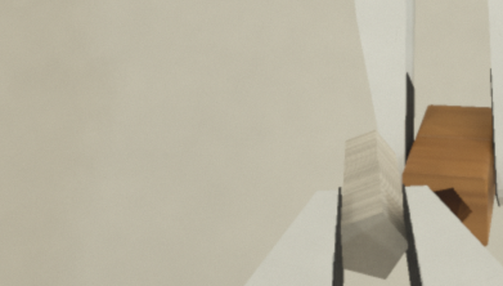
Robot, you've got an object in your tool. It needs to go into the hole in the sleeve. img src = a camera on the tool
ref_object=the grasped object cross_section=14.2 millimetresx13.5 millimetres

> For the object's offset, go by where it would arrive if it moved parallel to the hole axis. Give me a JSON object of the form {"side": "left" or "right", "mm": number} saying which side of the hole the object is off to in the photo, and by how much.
{"side": "left", "mm": 25.5}
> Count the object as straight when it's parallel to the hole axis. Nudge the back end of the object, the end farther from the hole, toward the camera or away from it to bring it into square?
Away from it
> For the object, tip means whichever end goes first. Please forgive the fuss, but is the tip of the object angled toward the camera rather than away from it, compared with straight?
No
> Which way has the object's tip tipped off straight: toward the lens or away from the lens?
Away from the lens, by 15°.
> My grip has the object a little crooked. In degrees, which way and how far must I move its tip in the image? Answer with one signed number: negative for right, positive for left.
-11°
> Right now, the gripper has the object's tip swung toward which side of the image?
Left
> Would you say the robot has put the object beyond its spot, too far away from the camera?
No
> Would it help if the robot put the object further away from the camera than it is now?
Yes
